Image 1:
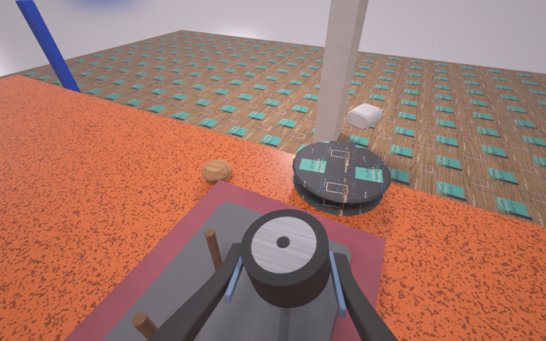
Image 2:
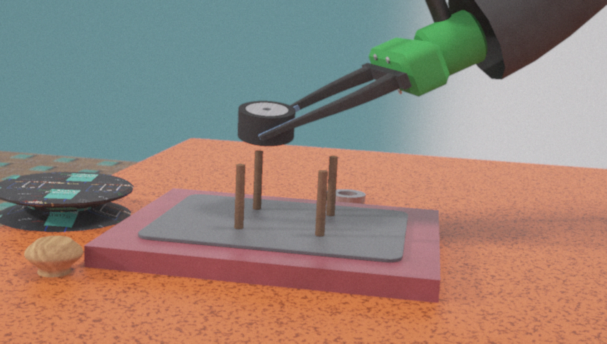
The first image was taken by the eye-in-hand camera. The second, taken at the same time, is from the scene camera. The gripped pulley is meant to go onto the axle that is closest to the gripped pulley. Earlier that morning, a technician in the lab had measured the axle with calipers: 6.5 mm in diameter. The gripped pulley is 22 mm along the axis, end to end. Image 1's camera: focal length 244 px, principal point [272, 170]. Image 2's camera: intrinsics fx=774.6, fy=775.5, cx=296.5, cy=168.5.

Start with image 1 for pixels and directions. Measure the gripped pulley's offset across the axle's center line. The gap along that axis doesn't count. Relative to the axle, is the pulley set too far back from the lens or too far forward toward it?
Too far forward toward the lens, 5 mm.

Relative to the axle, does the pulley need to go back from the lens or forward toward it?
Back from the lens, 5 mm.

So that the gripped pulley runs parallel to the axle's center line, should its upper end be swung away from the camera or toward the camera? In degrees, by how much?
Toward, 1°

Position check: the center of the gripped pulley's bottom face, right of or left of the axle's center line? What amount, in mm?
0 mm

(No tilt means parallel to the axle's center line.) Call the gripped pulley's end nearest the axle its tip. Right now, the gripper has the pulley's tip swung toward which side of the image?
Right

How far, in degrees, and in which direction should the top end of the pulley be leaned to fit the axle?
10° to the right

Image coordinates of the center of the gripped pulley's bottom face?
[289, 266]

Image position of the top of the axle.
[289, 268]

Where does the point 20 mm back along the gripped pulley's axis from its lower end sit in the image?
[283, 244]

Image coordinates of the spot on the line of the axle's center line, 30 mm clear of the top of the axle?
[292, 237]

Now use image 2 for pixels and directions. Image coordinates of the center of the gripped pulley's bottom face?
[265, 137]

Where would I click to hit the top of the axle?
[258, 150]

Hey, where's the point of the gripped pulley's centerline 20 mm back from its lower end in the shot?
[266, 111]

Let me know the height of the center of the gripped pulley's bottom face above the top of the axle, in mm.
10 mm

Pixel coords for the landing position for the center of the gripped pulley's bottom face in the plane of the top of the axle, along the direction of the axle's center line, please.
[265, 150]

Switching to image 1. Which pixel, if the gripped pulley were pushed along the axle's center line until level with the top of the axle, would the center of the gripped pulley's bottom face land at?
[288, 276]

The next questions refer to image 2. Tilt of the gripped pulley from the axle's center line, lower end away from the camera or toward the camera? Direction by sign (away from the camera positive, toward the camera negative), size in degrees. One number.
10

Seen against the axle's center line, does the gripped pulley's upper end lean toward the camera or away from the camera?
Toward
